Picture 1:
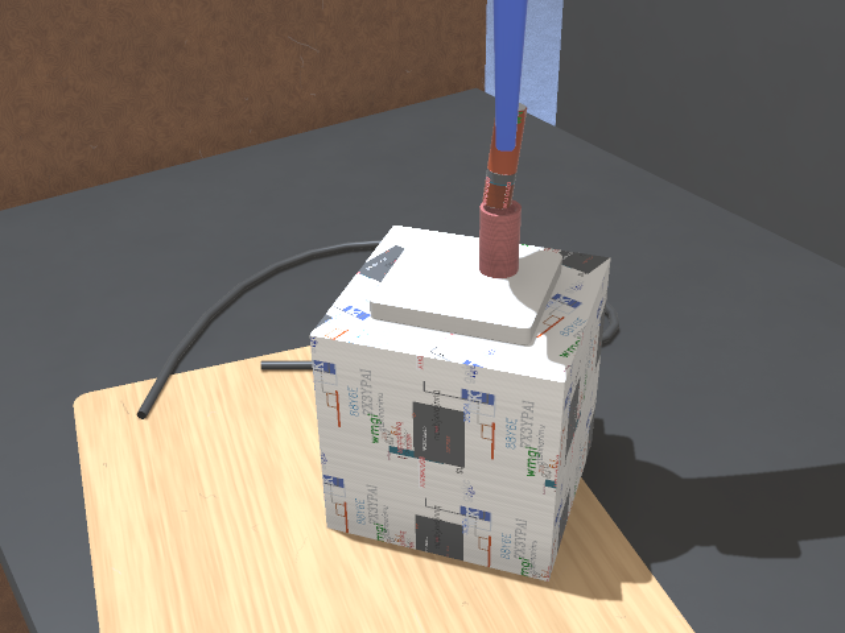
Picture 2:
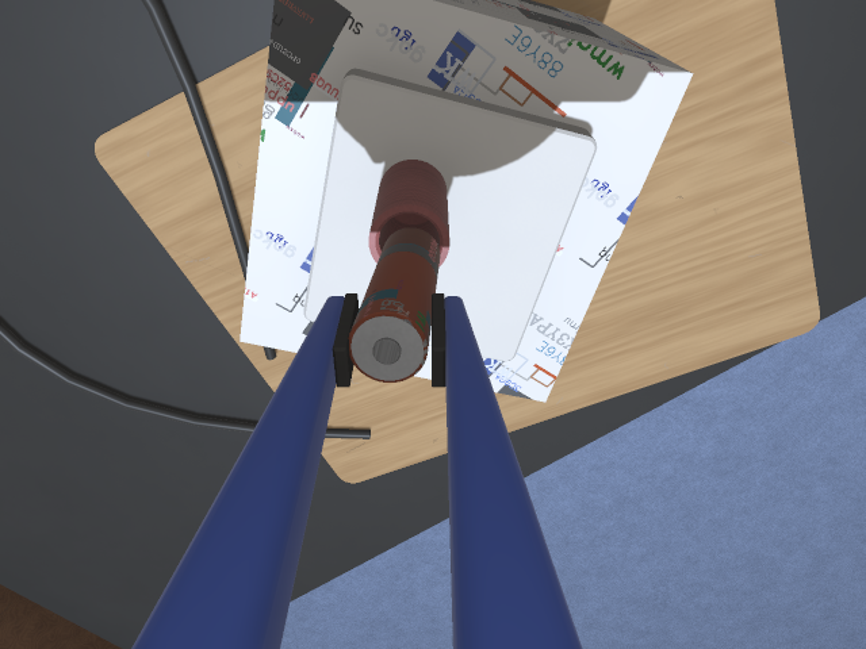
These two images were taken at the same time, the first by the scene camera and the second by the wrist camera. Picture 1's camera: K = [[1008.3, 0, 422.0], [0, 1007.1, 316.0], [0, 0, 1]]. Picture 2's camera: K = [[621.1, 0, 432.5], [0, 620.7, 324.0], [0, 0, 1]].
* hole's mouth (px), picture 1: [500, 207]
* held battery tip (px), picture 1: [496, 203]
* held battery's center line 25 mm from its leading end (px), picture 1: [504, 155]
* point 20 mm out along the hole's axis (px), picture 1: [501, 169]
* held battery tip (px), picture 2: [411, 254]
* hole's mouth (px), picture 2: [409, 243]
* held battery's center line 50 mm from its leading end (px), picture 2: [387, 349]
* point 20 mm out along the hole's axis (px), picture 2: [406, 281]
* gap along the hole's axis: 2.3 mm
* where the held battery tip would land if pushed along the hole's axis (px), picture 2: [411, 250]
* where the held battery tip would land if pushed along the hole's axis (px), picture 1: [496, 207]
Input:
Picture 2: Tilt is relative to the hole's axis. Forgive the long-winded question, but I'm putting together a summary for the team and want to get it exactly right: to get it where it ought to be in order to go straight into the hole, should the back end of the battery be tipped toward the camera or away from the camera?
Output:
Away
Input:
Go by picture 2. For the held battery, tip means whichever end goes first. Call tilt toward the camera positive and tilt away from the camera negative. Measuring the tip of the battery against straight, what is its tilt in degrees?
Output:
-6.4°
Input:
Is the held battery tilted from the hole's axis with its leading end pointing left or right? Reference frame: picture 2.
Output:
right
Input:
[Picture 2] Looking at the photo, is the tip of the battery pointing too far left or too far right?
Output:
It's pointing too far right.
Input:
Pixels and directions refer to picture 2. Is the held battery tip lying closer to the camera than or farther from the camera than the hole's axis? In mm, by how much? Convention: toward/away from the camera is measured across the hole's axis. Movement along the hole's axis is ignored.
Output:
farther, 2.0 mm
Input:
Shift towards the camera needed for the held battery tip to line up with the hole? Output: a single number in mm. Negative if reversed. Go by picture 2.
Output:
2.0
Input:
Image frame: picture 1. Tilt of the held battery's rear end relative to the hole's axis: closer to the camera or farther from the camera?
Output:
farther
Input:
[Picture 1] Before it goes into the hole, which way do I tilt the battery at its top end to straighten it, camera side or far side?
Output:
Camera side
